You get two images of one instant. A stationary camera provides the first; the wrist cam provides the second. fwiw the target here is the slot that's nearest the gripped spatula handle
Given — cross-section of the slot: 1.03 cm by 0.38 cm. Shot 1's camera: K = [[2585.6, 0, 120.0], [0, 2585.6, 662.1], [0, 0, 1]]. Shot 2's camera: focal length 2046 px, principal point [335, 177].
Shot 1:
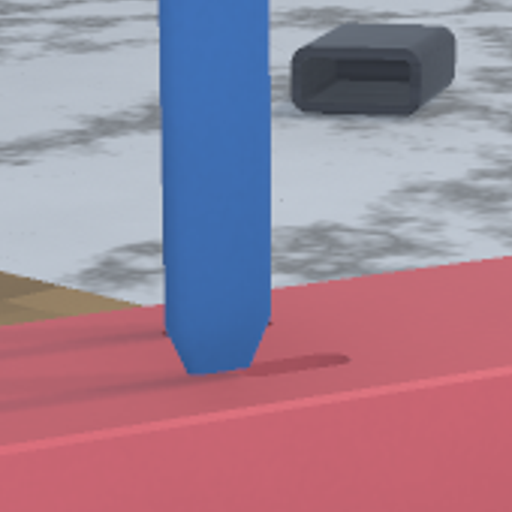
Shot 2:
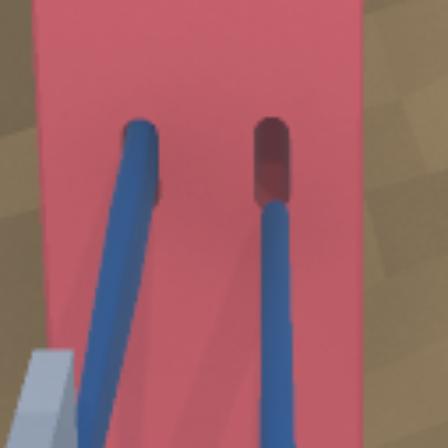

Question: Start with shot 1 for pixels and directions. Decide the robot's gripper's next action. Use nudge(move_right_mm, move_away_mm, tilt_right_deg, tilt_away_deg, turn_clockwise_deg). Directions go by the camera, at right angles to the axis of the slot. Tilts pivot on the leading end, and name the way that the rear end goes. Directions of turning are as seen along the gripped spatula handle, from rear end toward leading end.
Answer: nudge(6.0, 3.4, 0, 0, 0)
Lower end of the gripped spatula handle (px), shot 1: [218, 369]
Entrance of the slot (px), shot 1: [292, 364]
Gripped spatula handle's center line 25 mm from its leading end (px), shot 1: [215, 53]
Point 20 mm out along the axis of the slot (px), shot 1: [292, 118]
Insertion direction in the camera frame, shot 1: [0.02, 0.93, 0.37]
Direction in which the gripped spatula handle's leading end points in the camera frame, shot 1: [0.02, 0.93, 0.37]
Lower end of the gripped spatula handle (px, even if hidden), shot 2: [275, 229]
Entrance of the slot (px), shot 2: [271, 164]
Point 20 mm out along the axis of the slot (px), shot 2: [272, 228]
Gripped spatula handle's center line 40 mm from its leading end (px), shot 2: [277, 384]
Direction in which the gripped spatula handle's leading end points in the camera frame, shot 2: [-0.03, -0.31, 0.95]
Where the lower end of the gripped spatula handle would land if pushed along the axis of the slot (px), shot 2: [275, 227]
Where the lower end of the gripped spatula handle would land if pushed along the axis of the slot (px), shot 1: [218, 377]
